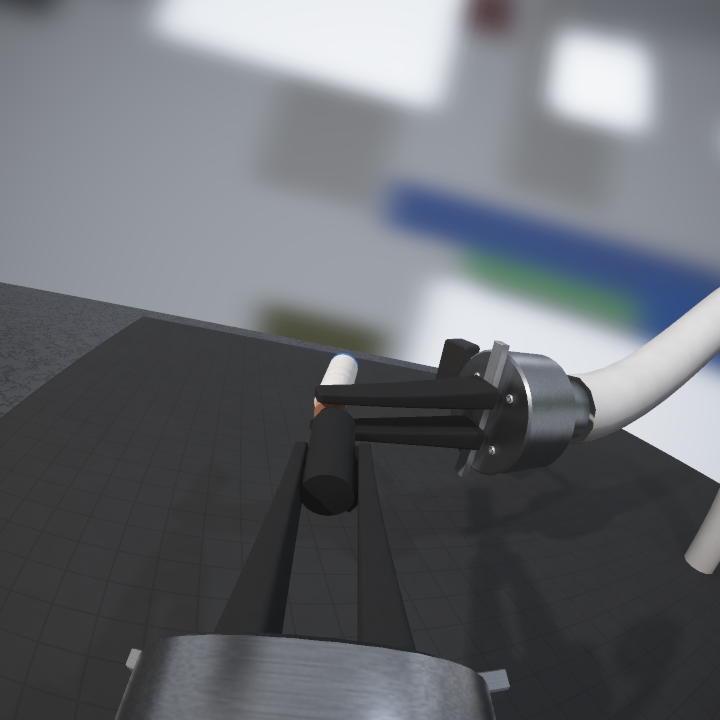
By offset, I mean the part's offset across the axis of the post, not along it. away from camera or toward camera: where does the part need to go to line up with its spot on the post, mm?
away from camera, 1.8 mm
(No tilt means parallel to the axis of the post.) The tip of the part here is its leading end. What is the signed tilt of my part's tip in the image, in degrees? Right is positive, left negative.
-5°
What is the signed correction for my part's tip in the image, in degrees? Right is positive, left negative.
5°
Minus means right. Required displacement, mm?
4.8 mm
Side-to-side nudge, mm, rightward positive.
-4.8 mm
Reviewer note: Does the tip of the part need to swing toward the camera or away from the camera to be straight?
The tip needs to swing 2° toward the camera.
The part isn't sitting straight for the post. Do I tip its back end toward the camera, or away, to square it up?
Away
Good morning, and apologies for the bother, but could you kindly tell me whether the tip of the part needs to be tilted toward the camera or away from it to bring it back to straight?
Toward
